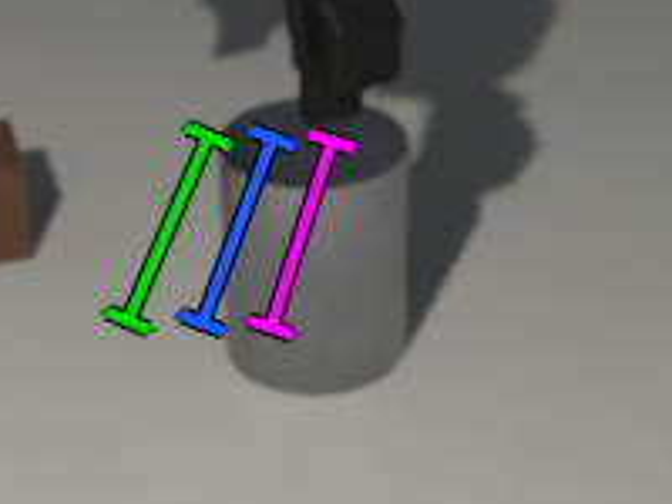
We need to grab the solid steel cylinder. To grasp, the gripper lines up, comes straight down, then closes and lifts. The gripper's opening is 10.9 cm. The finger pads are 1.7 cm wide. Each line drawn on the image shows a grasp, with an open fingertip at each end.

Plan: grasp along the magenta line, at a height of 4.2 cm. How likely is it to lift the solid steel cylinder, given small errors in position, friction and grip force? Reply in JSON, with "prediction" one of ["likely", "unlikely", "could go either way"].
{"prediction": "likely"}
